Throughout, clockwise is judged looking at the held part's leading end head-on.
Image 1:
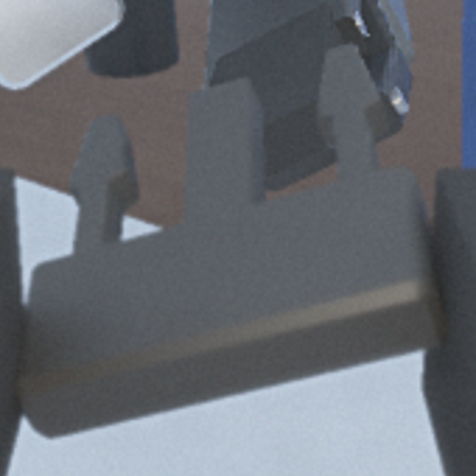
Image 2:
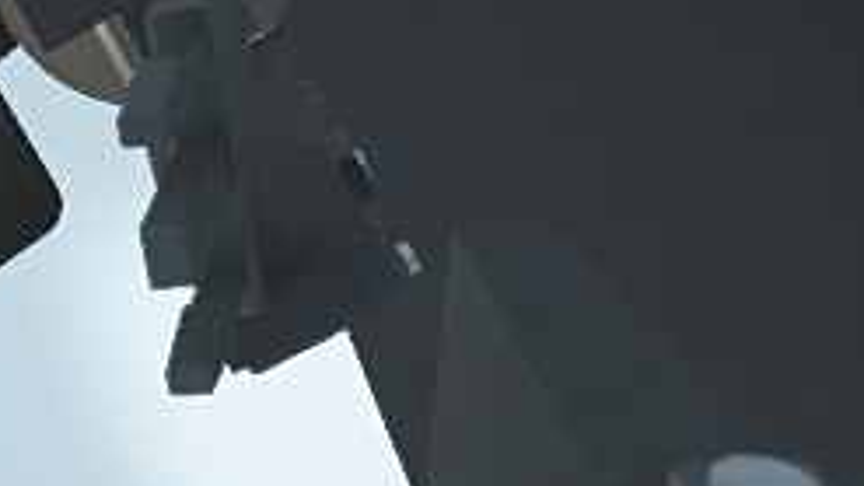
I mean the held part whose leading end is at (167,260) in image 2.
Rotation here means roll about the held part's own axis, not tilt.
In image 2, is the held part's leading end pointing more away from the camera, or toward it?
Toward
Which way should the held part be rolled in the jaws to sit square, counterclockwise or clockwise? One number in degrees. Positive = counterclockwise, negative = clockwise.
19
